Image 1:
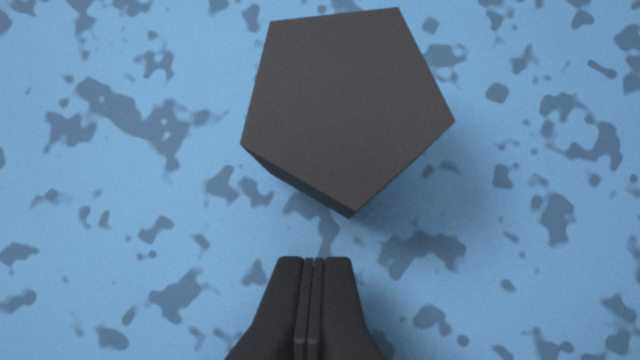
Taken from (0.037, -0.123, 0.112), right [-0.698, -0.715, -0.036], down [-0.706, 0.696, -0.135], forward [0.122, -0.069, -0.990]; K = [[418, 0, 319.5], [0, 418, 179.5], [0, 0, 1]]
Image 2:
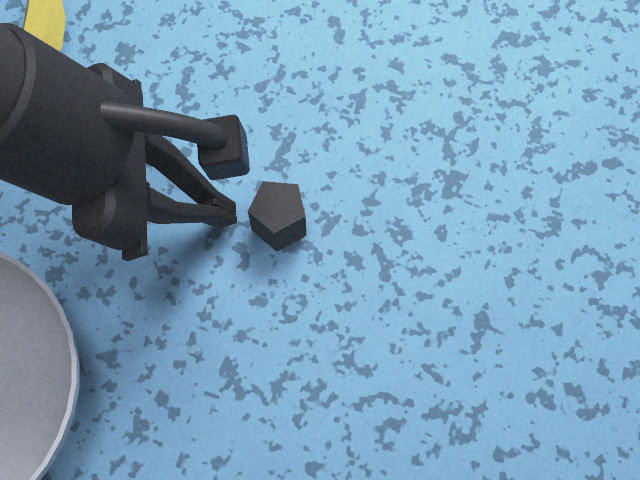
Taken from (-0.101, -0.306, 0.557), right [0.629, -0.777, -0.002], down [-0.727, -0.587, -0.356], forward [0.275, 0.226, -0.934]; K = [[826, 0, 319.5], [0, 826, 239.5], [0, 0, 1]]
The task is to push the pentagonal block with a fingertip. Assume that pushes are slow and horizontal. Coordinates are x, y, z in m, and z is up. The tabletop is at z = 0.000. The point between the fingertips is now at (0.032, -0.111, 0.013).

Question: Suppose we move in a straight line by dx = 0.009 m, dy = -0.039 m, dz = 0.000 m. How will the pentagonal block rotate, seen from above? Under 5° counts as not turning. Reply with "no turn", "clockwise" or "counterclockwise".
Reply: counterclockwise

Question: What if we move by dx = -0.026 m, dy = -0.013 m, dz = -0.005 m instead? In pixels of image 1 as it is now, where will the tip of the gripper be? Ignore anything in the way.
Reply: (433, 326)
